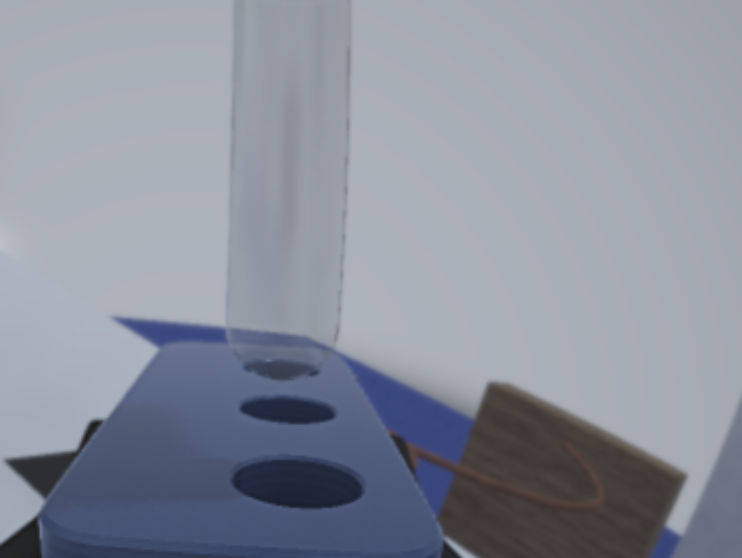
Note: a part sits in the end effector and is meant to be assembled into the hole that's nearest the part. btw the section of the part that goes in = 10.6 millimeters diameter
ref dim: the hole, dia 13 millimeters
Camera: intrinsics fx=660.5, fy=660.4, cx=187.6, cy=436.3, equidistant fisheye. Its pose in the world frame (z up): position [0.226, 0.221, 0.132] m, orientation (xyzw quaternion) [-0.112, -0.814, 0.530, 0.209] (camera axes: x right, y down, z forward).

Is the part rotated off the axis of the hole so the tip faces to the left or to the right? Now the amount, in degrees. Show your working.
Tip at (279, 378)
30 mm back along its center line: (291, 55)
If it were straight, that would be at (293, 56)
The difference has a component of 1.3 px to the left
At about 11.21 px/mm, that's 1.3 / 11.21 = 0.1 mm
Its tail end leans asin(0.1 / 30) = 0° that way
=> 0 degrees
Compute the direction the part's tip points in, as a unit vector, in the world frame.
[-0.17, 0.12, -0.98]
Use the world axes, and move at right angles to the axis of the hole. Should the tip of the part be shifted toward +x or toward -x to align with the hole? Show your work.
Move to the right ≈ 2.5 mm, along [-0.81, 0.55, 0.20]
Move further from the camera ≈ 0.2 mm, along [-0.57, -0.82, -0.01]
x: 2.5 × -0.81 + 0.2 × -0.57 = -2.1 mm
=> -x
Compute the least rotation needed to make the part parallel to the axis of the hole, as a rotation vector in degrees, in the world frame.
[0, 0, 0]
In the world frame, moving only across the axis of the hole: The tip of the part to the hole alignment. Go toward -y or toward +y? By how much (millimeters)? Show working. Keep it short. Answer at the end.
Move to the right ≈ 2.5 mm, along [-0.81, 0.55, 0.20]
Move further from the camera ≈ 0.2 mm, along [-0.57, -0.82, -0.01]
y: 2.5 × 0.55 + 0.2 × -0.82 = 1.2 mm
=> 1.2 mm +y
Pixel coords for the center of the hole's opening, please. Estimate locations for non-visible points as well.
(297, 479)
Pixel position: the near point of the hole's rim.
(296, 506)
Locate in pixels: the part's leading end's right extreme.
(290, 379)
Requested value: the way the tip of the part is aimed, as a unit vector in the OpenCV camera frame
[-0.02, 0.95, 0.32]
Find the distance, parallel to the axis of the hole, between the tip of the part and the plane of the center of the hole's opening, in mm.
10.0 mm
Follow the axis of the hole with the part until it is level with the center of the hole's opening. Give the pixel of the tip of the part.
(272, 478)
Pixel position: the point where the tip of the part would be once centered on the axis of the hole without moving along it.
(306, 379)
